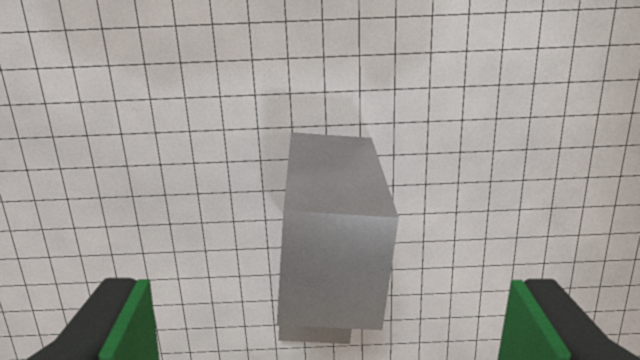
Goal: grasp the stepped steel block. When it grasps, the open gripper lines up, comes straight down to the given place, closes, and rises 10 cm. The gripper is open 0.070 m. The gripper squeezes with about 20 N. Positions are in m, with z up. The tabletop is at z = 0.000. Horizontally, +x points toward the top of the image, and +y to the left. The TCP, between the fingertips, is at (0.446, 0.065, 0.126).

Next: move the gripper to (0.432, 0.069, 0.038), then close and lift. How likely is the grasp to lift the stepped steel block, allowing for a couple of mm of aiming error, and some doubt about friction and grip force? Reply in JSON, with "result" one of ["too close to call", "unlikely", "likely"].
{"result": "likely"}

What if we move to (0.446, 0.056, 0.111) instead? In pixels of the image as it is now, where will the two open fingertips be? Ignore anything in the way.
(213, 281) and (518, 282)

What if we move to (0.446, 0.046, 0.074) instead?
(266, 211) and (507, 213)

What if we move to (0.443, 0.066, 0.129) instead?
(146, 344) and (496, 344)

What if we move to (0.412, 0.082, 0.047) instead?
(174, 266) and (371, 266)

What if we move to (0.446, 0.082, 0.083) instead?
(135, 226) and (390, 227)
